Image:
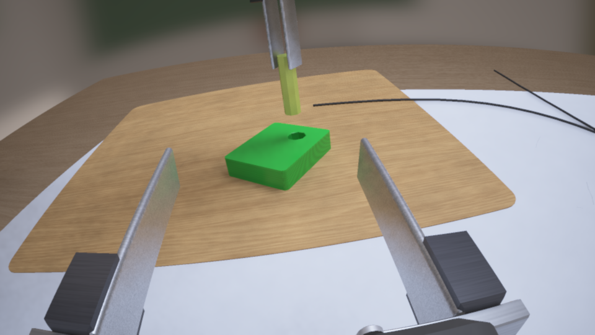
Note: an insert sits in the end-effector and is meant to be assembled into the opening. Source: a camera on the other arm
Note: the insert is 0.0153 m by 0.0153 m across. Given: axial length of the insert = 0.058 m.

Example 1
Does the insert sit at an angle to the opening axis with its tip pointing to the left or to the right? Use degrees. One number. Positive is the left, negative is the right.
0.0
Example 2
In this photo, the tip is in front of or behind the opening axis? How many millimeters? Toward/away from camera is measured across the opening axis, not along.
Can't tell exactly from this view: probably between 6 mm in front and 5 mm behind. A closer look or another angle would help.
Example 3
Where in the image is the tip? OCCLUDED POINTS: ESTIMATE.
[292, 112]
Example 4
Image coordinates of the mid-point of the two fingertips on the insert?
[287, 66]
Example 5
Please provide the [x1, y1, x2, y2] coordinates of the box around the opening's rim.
[287, 131, 305, 139]
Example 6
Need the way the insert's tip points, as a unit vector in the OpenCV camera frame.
[0.12, 0.86, 0.50]
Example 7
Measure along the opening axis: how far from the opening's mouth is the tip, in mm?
26 mm
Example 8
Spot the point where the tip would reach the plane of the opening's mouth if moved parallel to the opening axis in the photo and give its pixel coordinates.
[296, 135]
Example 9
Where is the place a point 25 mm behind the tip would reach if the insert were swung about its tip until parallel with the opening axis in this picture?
[289, 88]
